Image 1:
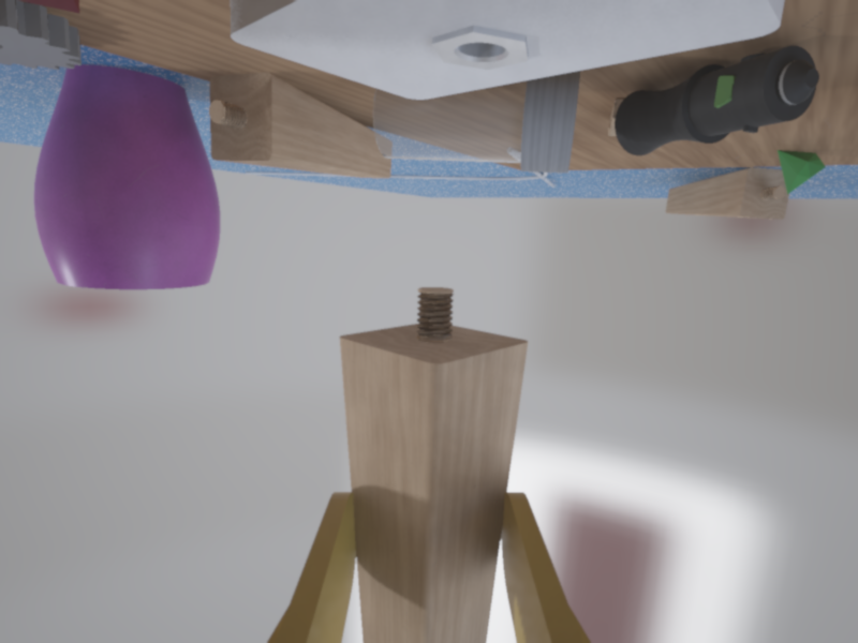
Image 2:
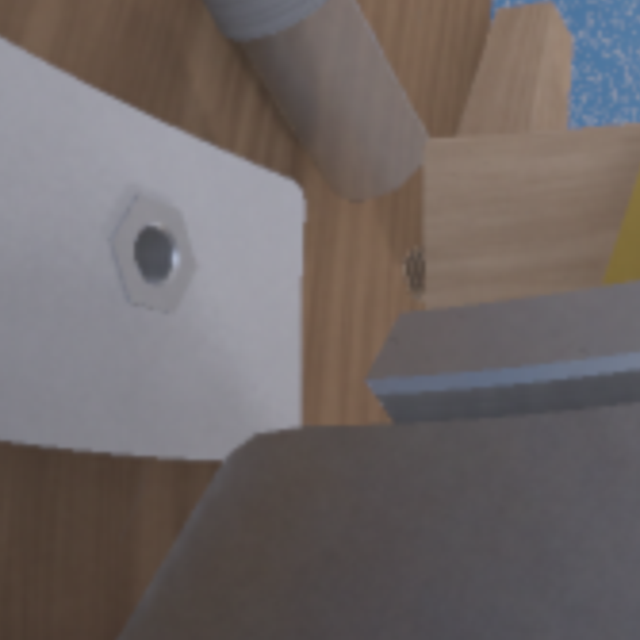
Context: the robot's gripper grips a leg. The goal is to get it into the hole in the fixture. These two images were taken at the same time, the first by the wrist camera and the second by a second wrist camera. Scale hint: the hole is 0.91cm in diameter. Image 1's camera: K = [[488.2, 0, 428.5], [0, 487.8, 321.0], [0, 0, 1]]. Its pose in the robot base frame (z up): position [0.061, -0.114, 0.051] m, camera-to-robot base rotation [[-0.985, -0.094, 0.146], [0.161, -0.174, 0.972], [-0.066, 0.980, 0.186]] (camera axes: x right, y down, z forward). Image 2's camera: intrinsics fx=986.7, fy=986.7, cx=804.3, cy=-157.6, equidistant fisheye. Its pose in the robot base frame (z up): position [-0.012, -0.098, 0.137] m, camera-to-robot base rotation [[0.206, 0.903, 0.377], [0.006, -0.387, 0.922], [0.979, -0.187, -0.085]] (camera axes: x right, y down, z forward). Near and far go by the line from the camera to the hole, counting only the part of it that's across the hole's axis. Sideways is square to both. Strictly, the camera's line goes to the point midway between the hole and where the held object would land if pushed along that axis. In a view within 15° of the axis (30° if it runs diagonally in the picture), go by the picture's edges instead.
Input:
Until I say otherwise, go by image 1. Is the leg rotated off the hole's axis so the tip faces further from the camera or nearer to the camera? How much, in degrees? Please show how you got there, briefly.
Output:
Tip at (435, 288)
50 mm back along its center line: (429, 503)
If it were straight, that would be at (421, 502)
The difference has a component of 0.6 px nearer to the camera
At about 2.37 px/mm, that's 0.6 / 2.37 = 0.3 mm
Its tail end leans asin(0.3 / 50) = 0° that way
Answer: 0°

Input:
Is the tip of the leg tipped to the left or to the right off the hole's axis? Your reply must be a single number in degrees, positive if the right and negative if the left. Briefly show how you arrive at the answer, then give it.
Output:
Tip at (435, 288)
50 mm back along its center line: (429, 503)
If it were straight, that would be at (421, 502)
The difference has a component of 8.0 px to the right
At about 4.31 px/mm, that's 8.0 / 4.31 = 1.9 mm
Its tail end leans asin(1.9 / 50) = 2° that way, so its tip points to the left
Answer: -2

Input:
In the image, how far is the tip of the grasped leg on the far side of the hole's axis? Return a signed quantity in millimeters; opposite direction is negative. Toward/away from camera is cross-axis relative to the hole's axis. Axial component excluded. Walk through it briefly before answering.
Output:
Image 1: tip at (435, 288), hole at (481, 52)
Image 2: tip at (416, 274), hole at (156, 254)
Let g be the gap along the axis, d the offset away from image 1's camera, and s the offset to the right in image 1
s ≈ -5.7 mm
In image 1 it looks 44.4 mm out along the axis: 0.95 g + 0.31 d + 0.01 s = 44.4
In image 2 it looks 3.1 mm across the axis (down is positive): -0.61 d - 0.79 s = 3.1
Solving: g = 46.0 mm, d = 2.3 mm
Answer: 2.3

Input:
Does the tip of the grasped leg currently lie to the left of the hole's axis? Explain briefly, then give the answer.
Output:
Tip at (435, 288), hole at (481, 52)
Gap along the axis ≈ 46.1 mm
Pushed straight in, it lands at (451, 55)
Its miss has a component of 29.3 px to the left
Scale that way ≈ 5.17 px/mm
Offset = 29.3 / 5.17 = 5.7 mm
Answer: Yes

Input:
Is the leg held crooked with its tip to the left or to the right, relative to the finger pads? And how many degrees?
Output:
2° right
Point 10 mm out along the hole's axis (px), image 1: (476, 108)
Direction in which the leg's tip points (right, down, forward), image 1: [0.03, -0.98, -0.18]
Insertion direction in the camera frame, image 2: [-0.98, 0.19, 0.08]
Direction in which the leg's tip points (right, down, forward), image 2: [-0.97, 0.22, 0.10]
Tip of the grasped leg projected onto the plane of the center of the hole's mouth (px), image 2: (180, 274)

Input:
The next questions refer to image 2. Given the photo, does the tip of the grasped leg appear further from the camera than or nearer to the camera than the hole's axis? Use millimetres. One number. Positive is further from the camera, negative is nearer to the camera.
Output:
5.3
